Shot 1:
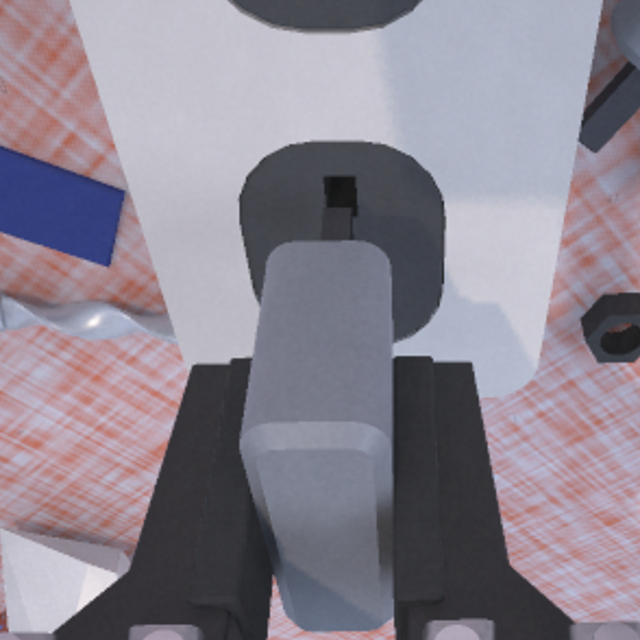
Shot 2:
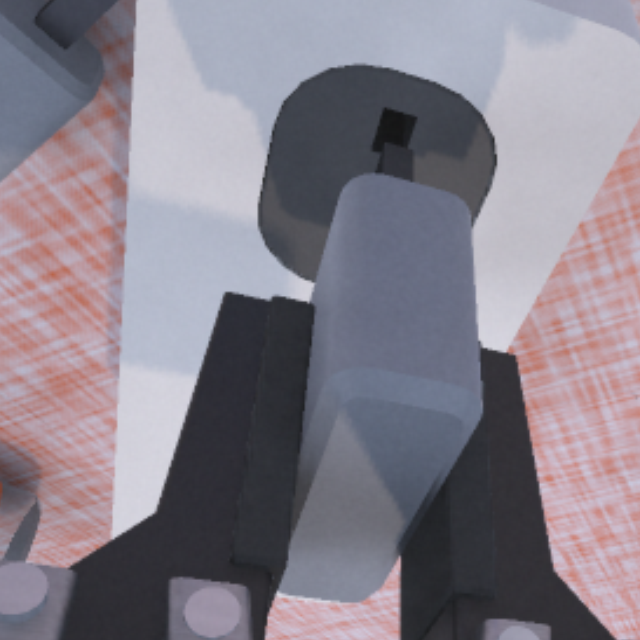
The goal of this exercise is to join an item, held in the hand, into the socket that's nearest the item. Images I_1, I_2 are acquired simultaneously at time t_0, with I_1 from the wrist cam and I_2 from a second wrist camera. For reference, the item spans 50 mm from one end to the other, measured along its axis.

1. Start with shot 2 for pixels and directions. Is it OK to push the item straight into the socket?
Yes. It's lined up and straight, so guide it straight in.
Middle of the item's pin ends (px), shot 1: (344, 283)
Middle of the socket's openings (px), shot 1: (345, 256)
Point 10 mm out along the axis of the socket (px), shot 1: (343, 296)
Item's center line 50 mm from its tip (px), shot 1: (329, 555)
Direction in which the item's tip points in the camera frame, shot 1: [-0.02, -0.79, 0.62]
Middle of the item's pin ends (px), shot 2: (372, 225)
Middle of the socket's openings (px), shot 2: (373, 195)
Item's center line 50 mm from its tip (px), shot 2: (356, 518)
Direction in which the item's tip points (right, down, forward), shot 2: [-0.02, -0.79, 0.62]
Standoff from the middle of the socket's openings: 6.9 mm
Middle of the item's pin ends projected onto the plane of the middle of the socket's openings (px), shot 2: (373, 196)
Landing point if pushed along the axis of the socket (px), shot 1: (345, 256)
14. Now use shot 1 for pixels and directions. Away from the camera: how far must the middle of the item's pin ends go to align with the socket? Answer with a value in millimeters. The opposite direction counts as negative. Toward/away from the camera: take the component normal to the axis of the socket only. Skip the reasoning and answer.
0.1
